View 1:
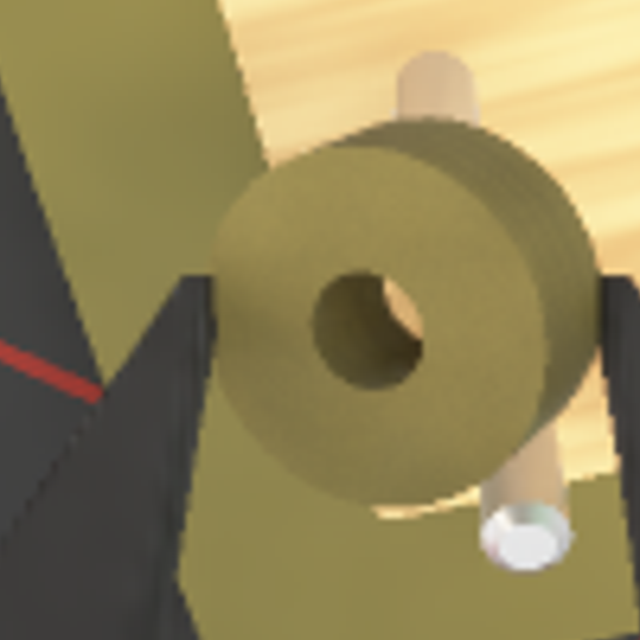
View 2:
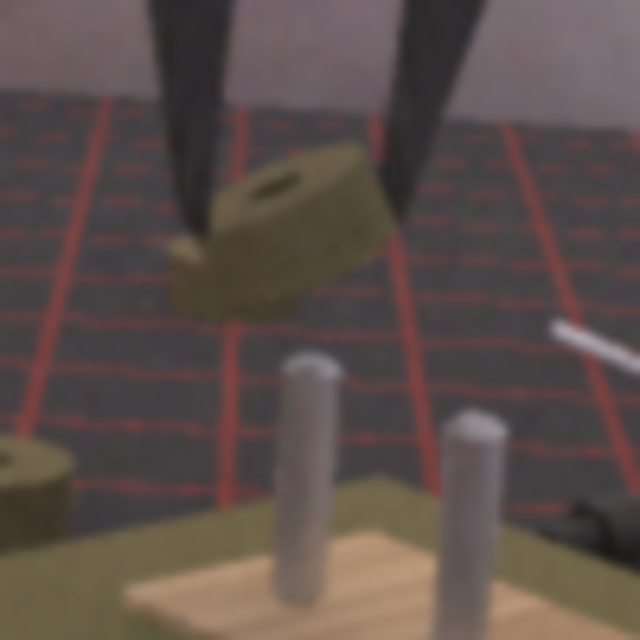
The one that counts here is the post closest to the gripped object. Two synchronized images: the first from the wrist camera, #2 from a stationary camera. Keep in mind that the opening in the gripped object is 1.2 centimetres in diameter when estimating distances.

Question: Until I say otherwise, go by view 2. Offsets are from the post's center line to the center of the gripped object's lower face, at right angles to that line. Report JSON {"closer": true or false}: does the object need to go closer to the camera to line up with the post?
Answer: {"closer": true}
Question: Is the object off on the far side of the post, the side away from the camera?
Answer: Yes
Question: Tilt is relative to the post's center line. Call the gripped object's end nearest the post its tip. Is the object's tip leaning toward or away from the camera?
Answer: It's leaning away from the camera.
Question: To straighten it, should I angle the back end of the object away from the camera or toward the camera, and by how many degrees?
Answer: Away from the camera, 3 degrees
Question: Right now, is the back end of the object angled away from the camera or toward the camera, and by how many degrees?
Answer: Toward the camera, 3 degrees
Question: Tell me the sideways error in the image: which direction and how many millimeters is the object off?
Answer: Left, 2 mm
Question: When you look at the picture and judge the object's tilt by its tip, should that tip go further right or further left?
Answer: The tip should go further left.
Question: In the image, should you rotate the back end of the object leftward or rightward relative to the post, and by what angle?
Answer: Rightward, 27°
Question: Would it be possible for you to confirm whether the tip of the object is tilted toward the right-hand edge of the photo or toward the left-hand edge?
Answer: It is tilted toward the right-hand edge.
